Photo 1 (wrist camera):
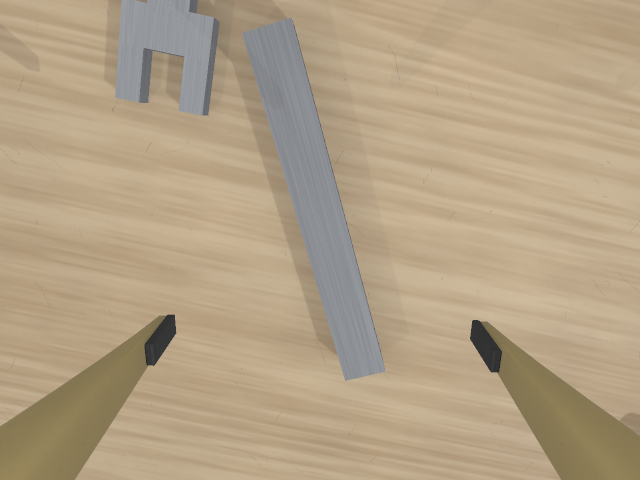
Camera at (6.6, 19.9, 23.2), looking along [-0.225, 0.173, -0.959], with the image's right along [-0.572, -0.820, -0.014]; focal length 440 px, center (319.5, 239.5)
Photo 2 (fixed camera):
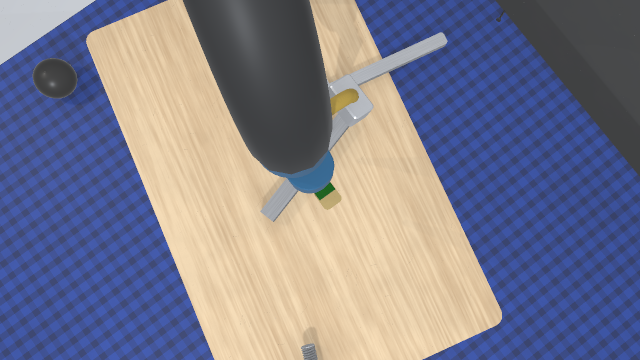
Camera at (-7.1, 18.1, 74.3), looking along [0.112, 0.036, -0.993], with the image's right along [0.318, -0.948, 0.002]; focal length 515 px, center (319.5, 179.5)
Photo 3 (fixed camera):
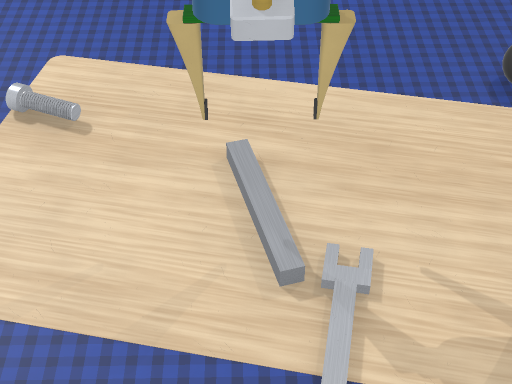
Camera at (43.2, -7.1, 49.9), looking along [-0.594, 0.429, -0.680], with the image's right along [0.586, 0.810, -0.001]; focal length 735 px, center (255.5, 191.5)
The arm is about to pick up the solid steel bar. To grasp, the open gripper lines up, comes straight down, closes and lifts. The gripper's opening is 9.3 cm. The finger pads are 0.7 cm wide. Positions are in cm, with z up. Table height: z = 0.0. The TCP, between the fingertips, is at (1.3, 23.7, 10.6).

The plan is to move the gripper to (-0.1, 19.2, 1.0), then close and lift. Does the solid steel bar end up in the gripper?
No.

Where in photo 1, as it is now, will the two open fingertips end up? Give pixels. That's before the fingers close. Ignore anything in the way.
(321, 211) and (502, 214)

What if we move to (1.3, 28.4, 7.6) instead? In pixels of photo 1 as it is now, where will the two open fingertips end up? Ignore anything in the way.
(111, 348) and (343, 353)

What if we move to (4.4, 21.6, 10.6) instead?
(161, 206) and (480, 211)

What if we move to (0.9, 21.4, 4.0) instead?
(268, 235) and (473, 239)

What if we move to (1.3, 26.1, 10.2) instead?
(128, 352) and (405, 357)
